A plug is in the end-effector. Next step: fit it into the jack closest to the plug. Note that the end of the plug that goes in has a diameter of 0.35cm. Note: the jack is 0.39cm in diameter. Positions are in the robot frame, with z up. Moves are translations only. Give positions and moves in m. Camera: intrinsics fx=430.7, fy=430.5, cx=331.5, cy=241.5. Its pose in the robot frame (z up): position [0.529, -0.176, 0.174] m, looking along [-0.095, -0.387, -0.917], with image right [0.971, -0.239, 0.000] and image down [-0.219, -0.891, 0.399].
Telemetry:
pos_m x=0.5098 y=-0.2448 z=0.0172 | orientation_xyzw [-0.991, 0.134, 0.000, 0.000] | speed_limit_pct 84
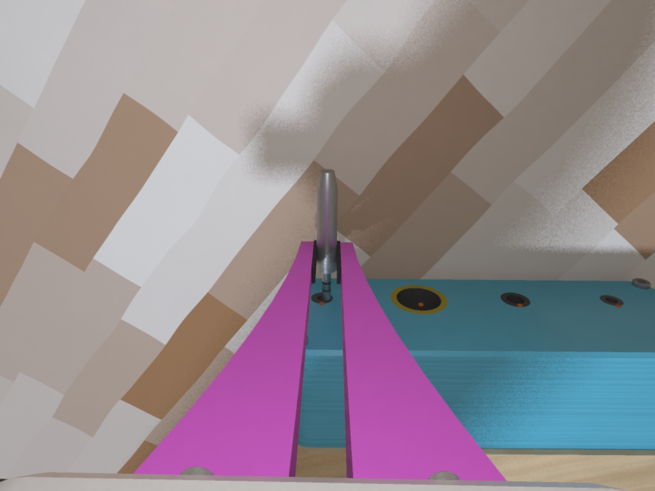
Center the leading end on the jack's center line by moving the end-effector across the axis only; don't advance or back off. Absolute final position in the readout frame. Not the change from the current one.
x=0.5080 y=-0.2443 z=0.0163
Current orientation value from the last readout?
[-0.991, 0.134, 0.000, 0.000]
